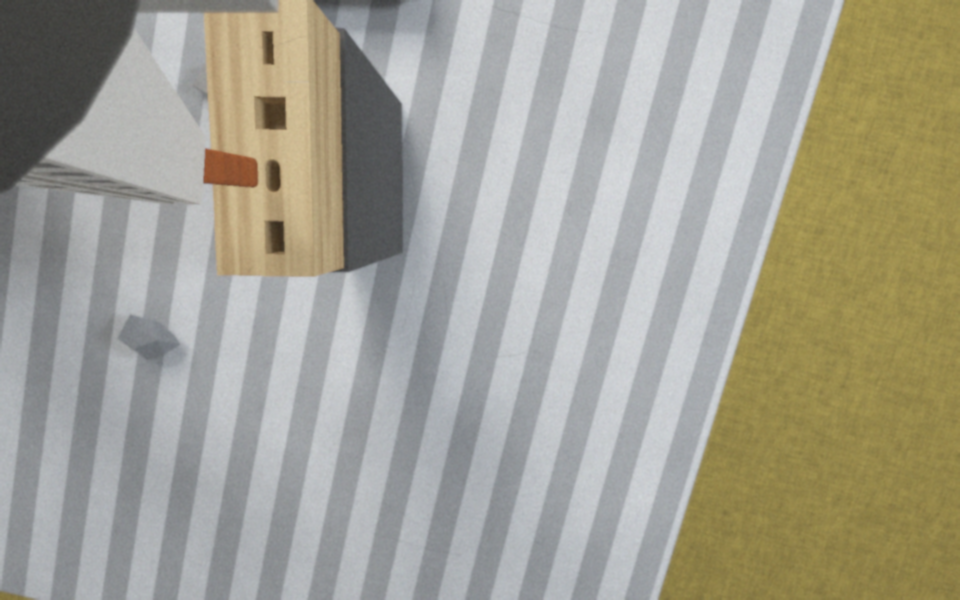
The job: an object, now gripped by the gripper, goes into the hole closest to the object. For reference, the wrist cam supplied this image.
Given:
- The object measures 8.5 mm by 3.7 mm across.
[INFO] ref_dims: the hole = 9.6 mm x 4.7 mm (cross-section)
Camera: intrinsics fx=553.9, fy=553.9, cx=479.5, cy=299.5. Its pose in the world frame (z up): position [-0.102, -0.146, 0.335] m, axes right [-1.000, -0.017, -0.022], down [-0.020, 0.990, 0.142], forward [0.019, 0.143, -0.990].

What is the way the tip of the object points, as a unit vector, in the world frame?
[-0.03, -0.02, -1.00]
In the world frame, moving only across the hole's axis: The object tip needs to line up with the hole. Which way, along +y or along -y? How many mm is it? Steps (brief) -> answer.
Move down in the image ≈ -0.1 mm, along [0.18, 0.98, 0.00]
Move farther from the camera ≈ -1.5 mm, along [0.98, -0.18, 0.00]
y: -0.1 × 0.98 + -1.5 × -0.18 = 0.2 mm
Answer: +y, 0.2 mm
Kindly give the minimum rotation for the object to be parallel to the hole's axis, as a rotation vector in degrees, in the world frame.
[1, -2, 0]
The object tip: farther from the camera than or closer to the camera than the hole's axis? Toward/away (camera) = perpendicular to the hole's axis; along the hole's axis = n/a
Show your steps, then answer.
Tip at (252, 172), hole at (272, 176)
Gap along the axis ≈ 10.8 mm
Pushed straight in, it lands at (267, 175)
Its miss has a component of 4.9 px farther from the camera
Scale that way ≈ 3.28 px/mm
Offset = 4.9 / 3.28 = 1.5 mm
Answer: Farther
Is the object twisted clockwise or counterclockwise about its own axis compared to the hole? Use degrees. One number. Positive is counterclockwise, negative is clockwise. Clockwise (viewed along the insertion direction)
0
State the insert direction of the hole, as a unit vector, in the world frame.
[0.00, 0.00, -1.00]
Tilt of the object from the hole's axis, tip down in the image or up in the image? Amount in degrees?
Up, 1°
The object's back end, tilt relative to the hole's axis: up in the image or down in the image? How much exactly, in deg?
Down, 1°
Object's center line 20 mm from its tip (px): (215, 167)
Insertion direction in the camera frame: [0.02, -0.14, 0.99]
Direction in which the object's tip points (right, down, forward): [0.06, -0.16, 0.99]
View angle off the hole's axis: 22°
